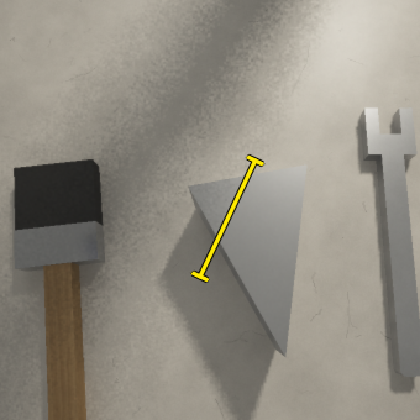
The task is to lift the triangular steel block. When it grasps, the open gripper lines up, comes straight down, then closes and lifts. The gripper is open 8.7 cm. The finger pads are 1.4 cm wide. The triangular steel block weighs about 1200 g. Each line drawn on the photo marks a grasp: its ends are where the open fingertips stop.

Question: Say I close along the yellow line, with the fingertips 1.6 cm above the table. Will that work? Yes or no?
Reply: No
